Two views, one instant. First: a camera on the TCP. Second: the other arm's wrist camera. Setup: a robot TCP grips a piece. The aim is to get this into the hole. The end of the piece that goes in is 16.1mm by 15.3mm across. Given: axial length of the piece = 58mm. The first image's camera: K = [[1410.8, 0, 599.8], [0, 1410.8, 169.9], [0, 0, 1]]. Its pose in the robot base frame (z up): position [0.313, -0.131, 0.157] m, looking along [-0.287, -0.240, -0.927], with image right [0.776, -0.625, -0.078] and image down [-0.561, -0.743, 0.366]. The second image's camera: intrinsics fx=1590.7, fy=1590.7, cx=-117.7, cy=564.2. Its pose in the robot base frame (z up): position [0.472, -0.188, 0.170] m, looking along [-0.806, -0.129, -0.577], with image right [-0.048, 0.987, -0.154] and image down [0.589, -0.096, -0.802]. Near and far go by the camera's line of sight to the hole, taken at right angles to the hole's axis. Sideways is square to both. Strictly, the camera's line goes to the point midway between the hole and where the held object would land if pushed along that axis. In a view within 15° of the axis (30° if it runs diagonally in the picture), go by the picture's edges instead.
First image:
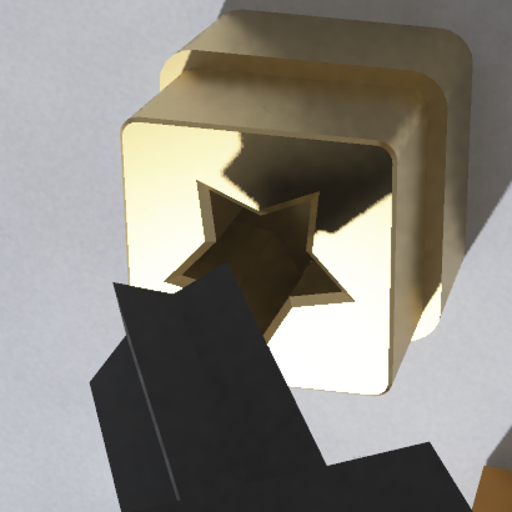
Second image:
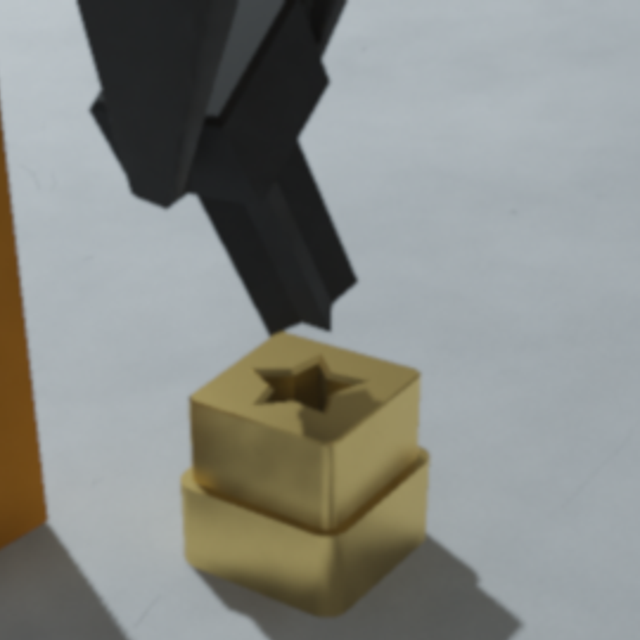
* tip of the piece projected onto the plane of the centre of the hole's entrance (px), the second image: [307, 371]

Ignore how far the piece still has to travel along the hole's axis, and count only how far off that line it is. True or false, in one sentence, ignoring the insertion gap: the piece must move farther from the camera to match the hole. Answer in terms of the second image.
False, it must not move farther from the camera.
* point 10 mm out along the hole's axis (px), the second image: [303, 330]
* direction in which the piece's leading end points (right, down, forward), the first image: [-0.42, -0.36, 0.83]
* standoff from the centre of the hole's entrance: 12.9 mm
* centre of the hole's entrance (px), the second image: [303, 384]
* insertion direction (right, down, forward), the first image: [0.08, -0.37, 0.93]
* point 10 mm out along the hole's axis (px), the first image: [226, 309]
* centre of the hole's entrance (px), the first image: [258, 262]
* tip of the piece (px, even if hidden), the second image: [307, 302]

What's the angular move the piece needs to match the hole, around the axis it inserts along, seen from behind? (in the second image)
4 degrees clockwise

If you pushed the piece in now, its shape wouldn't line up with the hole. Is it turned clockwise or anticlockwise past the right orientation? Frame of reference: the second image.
It's turned anticlockwise past it.

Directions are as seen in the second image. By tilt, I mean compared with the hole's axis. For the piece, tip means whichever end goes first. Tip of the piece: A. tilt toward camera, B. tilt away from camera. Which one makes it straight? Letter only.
A

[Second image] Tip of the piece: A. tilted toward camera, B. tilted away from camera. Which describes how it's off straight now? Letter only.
B
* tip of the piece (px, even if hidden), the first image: [177, 335]
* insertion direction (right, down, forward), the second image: [0.15, 0.80, 0.58]
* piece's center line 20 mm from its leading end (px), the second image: [271, 226]
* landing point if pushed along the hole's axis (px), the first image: [223, 274]
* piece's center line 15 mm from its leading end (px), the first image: [208, 417]

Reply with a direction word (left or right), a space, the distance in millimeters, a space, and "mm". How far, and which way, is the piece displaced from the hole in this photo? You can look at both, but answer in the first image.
left 2.2 mm

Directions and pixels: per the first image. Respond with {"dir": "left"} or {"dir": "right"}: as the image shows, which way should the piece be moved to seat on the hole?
{"dir": "right"}
